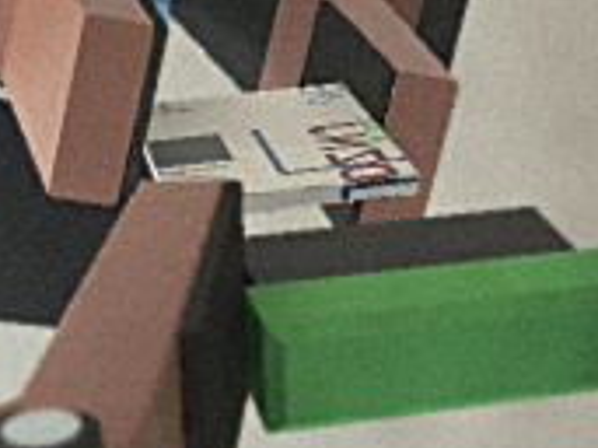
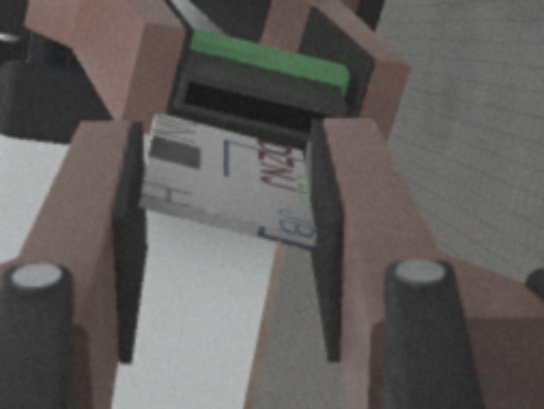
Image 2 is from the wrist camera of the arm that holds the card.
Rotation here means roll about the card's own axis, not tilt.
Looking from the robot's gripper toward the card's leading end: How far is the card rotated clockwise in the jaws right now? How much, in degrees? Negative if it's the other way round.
16
